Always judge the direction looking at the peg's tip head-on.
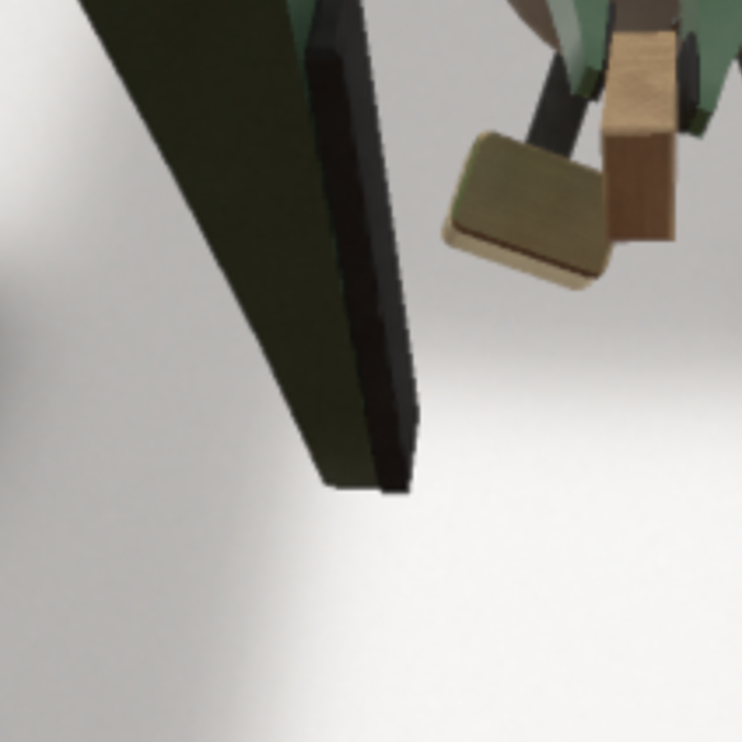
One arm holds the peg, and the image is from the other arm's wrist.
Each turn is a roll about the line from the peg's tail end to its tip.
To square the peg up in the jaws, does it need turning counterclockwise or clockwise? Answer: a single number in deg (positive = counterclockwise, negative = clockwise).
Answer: -23

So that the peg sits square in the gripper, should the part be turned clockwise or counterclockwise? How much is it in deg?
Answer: clockwise, 23 deg
